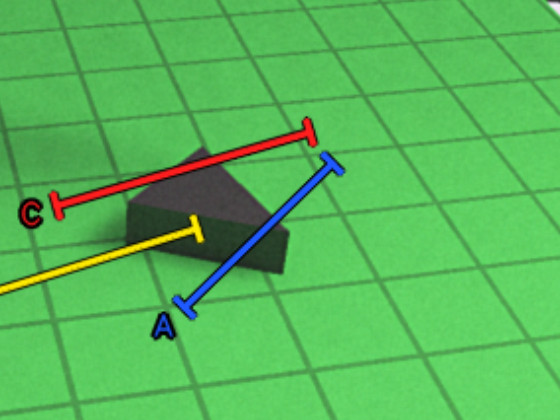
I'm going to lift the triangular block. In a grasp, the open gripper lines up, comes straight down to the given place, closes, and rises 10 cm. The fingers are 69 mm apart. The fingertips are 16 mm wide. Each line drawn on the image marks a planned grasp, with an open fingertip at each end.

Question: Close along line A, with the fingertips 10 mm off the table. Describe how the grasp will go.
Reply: It's held firmly, and lifts cleanly.
